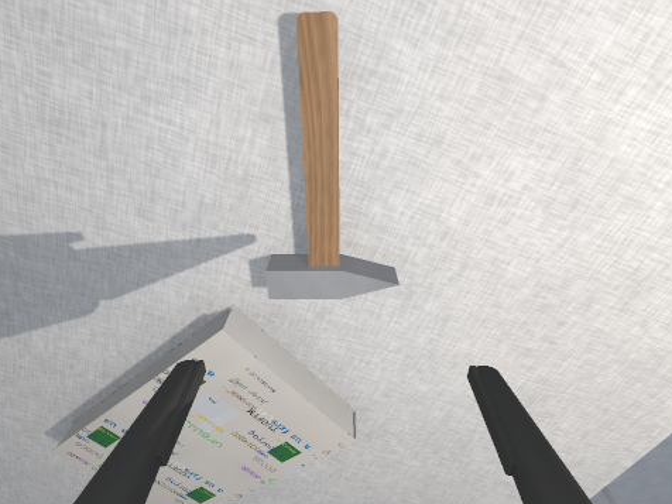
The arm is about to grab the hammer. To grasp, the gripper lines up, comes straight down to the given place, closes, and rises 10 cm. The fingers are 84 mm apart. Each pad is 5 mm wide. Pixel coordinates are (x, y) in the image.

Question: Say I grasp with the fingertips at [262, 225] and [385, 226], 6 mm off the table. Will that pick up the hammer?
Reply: Yes.
